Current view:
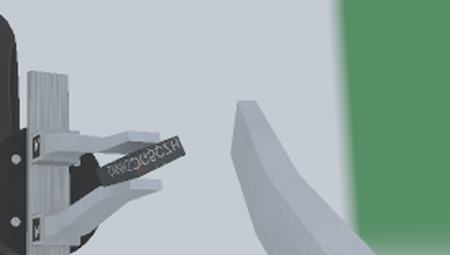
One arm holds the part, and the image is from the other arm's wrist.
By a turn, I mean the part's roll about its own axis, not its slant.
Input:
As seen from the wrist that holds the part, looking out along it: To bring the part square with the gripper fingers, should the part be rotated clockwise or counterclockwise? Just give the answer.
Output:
counterclockwise
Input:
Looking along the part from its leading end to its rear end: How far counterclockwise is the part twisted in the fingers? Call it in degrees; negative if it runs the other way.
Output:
25
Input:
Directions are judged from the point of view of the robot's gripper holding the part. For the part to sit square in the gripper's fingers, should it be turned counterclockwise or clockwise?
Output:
counterclockwise
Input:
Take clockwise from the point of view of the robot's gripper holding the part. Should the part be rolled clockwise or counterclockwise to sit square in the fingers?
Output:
counterclockwise
